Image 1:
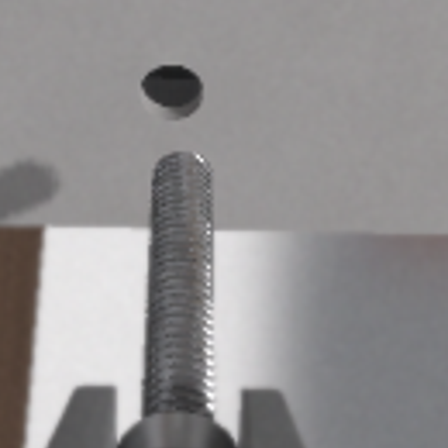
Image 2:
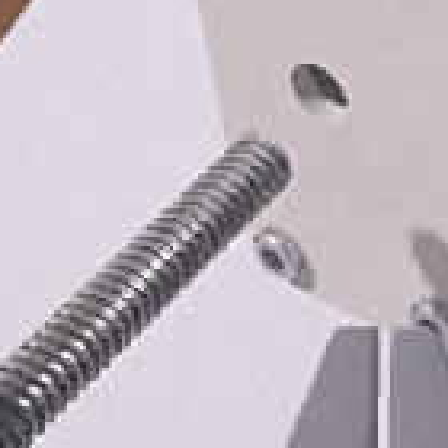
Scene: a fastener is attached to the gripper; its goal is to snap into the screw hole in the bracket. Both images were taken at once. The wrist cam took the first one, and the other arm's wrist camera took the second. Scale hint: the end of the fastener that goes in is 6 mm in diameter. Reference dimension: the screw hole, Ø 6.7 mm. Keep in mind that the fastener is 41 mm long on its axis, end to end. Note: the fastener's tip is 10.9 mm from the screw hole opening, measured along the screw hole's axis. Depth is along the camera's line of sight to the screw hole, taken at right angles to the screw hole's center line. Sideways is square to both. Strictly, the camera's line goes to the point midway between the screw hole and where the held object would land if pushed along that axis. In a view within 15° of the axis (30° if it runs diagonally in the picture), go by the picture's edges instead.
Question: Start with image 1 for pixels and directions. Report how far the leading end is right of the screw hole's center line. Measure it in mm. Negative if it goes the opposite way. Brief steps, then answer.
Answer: Leading end at [182, 173], screw hole at [171, 92]
Gap along the axis ≈ 10.9 mm
Pushed straight in, it lands at [183, 117]
Its miss has a component of 12.6 px right
Scale that way ≈ 9.54 px/mm
Offset = 12.6 / 9.54 = 1.3 mm
Answer: 1.3
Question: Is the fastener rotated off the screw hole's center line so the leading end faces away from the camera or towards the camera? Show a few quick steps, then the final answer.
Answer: Leading end at [182, 173]
30 mm back along its center line: [178, 393]
If it were straight, that would be at [177, 379]
The difference has a component of 15.2 px away from the camera
At about 9.47 px/mm, that's 15.2 / 9.47 = 1.6 mm
Its back end leans asin(1.6 / 30) = 3° that way, so its leading end points towards the camera
Answer: Towards
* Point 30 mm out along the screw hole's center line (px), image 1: [165, 266]
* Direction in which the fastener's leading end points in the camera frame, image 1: [-0.01, -0.57, 0.82]
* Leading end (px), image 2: [267, 158]
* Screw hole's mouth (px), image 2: [319, 93]
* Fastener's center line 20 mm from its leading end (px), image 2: [116, 305]
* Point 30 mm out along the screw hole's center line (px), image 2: [92, 291]
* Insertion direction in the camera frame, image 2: [0.56, -0.52, 0.64]
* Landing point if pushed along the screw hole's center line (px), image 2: [342, 91]
